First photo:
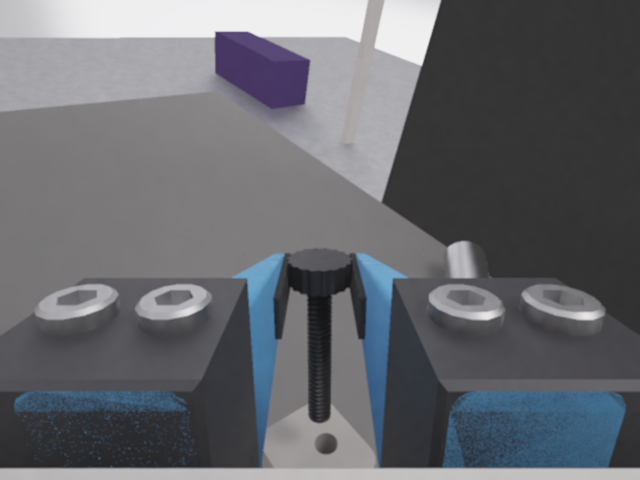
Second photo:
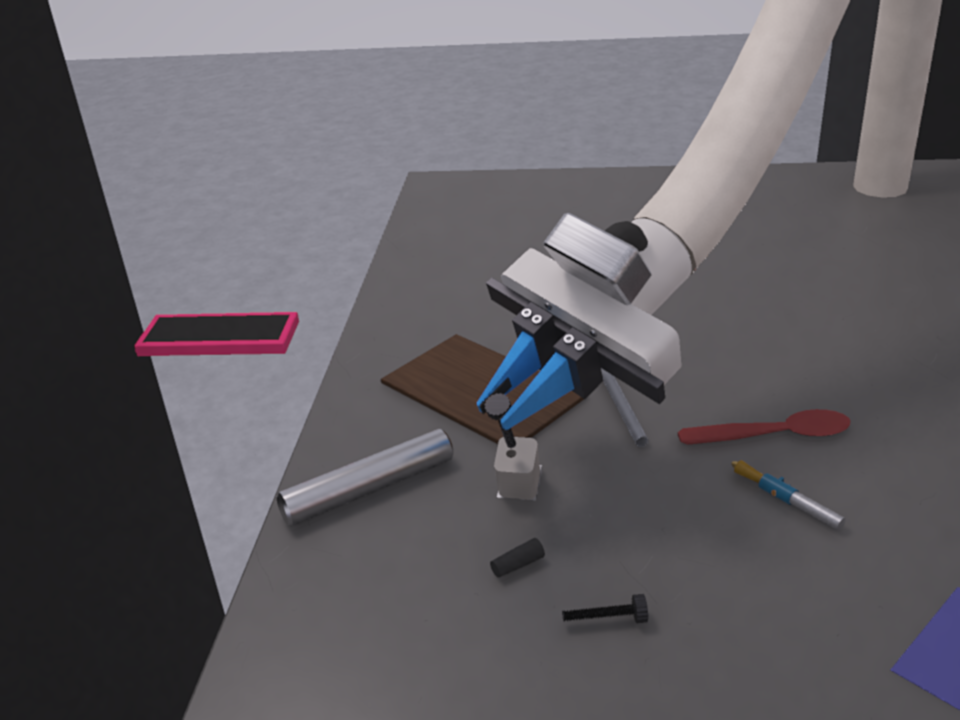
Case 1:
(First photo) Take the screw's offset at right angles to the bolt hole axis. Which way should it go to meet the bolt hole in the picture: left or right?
Right

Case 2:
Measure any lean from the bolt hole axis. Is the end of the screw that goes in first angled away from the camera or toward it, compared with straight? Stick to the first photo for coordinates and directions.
toward
